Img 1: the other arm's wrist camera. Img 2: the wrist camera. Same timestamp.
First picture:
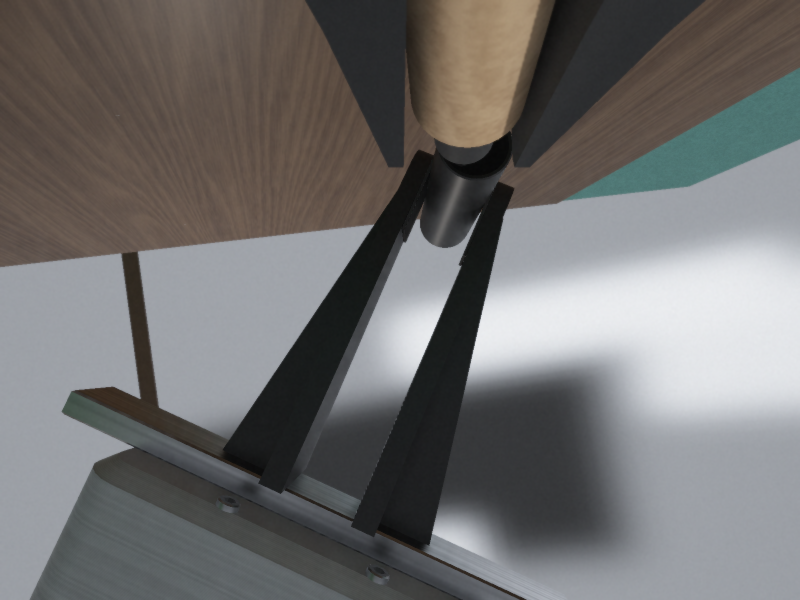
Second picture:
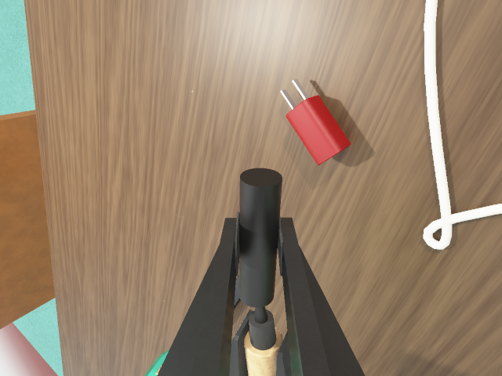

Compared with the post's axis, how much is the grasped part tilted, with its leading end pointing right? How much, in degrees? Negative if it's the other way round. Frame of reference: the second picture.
-6

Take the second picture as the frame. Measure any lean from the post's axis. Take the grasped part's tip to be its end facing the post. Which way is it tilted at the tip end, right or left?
left

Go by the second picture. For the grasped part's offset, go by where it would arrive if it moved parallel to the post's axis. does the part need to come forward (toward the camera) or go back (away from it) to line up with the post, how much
forward, 4 mm

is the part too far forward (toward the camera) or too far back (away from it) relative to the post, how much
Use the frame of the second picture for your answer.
too far back, 4 mm

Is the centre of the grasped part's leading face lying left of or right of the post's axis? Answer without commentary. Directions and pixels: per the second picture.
Left

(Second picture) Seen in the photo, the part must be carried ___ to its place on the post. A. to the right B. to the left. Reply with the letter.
A

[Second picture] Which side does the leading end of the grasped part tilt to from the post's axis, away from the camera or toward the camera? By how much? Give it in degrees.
Away, 1°
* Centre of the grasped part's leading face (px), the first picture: (475, 143)
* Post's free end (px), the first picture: (461, 157)
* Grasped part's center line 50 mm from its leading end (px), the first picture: (446, 218)
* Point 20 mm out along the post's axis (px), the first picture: (458, 196)
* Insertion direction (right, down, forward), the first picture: [-0.07, -0.18, -0.98]
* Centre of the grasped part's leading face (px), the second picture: (256, 294)
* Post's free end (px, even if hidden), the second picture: (259, 303)
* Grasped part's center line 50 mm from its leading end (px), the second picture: (260, 189)
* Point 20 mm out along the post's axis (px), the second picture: (255, 265)
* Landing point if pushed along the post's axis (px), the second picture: (256, 296)
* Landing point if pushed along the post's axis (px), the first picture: (476, 141)

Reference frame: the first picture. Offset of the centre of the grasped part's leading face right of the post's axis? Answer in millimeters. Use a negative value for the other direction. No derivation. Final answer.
2
